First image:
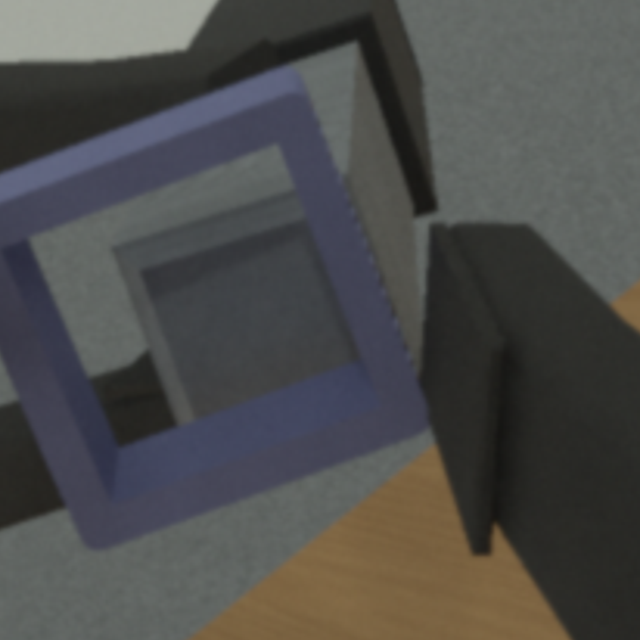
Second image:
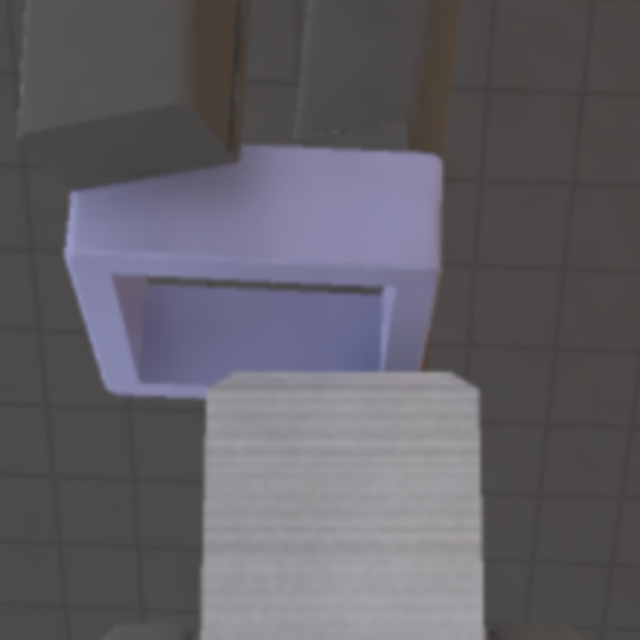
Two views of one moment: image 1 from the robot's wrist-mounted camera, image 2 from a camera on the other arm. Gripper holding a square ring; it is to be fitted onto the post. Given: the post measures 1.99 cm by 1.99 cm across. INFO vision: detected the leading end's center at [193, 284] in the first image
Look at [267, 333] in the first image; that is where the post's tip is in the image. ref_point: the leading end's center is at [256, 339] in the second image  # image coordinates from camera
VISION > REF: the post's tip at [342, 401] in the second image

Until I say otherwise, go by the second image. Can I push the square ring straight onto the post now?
Not yet. Swing the square ring's rear end 2 degrees to the left and 5 degrees nearer to the camera, pivoting on its leading end. Shift the square ring 7 mm to the right and 3 mm further from the camera. Then guide it straight on.
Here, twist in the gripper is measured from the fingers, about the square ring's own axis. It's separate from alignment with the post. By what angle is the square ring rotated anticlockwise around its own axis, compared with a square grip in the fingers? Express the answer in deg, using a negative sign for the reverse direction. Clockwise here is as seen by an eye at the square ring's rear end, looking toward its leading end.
23
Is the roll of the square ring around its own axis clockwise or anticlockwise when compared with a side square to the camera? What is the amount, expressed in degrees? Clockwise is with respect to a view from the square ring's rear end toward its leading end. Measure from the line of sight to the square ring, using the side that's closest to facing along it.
clockwise, 3 degrees
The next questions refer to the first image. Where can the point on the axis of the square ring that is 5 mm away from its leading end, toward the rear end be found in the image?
[193, 307]
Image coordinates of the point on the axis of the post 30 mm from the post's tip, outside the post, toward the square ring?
[233, 512]
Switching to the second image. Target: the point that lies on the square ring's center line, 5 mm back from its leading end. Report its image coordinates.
[260, 281]
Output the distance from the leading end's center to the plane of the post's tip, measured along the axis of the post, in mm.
4 mm
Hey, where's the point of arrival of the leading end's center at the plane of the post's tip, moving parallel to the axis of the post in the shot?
[256, 389]
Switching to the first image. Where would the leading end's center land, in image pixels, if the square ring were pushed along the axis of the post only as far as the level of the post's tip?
[199, 266]
